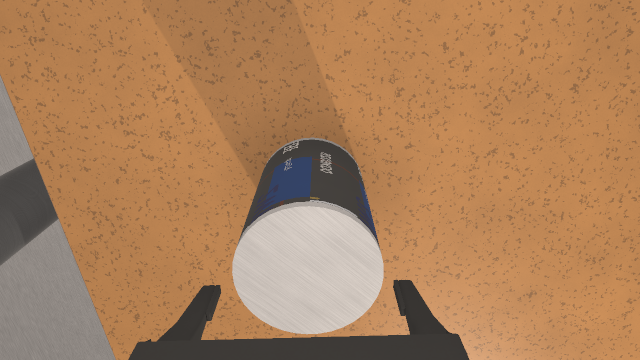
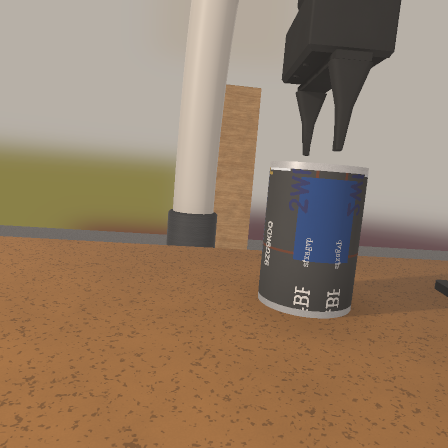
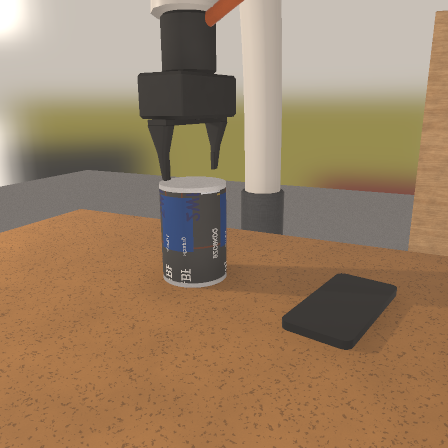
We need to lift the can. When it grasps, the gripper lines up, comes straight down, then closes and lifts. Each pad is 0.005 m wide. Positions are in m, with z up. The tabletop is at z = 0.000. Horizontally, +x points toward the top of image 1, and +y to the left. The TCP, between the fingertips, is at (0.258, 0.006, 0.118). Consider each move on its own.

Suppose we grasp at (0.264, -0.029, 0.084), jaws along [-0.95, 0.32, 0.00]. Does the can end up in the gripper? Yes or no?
No

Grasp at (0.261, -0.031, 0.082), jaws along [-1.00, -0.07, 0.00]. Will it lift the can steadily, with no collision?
No

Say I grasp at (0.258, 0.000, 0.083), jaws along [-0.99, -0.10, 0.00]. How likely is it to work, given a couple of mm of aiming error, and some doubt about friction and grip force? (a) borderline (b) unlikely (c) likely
c

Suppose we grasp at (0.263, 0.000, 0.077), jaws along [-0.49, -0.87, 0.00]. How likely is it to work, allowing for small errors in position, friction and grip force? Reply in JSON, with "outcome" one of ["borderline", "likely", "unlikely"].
{"outcome": "borderline"}

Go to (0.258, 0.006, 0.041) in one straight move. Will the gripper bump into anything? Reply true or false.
true

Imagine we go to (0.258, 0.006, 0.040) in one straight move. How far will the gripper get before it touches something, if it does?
About 0.063 m

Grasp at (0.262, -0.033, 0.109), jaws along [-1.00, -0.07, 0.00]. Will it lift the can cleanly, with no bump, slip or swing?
No.

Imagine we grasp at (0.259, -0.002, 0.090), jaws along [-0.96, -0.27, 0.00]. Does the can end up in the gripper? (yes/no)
yes

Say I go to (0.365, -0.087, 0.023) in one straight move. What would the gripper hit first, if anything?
The can

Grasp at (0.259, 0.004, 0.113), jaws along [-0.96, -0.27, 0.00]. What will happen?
The fingers miss it, and close on air.

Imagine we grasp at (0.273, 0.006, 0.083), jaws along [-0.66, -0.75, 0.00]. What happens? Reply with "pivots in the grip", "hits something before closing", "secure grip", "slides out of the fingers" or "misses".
hits something before closing

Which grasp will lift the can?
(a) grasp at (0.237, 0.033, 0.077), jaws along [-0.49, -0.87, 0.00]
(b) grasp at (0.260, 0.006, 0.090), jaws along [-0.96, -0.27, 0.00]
(b)

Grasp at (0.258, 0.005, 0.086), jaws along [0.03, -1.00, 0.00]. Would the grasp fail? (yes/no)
no
